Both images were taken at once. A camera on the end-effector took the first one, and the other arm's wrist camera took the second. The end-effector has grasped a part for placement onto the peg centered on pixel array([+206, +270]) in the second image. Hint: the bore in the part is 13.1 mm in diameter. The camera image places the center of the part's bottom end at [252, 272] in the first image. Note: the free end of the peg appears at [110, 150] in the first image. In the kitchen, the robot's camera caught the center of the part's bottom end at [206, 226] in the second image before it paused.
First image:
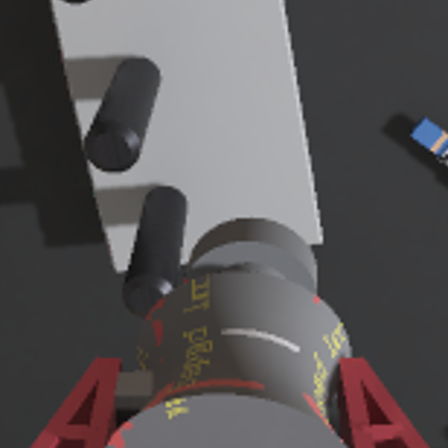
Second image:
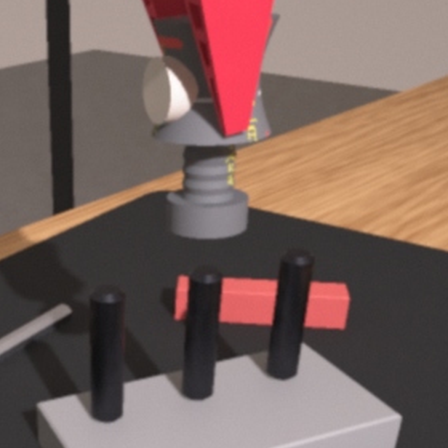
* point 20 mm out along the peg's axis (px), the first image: [95, 191]
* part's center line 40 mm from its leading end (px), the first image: [237, 410]
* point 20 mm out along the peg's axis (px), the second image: [210, 215]
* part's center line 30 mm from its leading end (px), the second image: [210, 122]
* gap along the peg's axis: 28.0 mm
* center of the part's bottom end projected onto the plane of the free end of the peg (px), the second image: [200, 310]
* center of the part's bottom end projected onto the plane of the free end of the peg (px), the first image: [250, 206]
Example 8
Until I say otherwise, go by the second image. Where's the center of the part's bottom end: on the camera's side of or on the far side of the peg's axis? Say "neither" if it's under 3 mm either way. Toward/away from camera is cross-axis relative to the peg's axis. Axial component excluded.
camera's side
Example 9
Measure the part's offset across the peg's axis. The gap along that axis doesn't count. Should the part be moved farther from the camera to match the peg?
Yes
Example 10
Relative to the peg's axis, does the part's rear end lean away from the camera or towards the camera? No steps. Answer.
away
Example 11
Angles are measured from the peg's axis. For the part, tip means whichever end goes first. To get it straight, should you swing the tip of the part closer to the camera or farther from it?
farther
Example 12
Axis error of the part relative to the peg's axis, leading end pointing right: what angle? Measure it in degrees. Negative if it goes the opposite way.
1
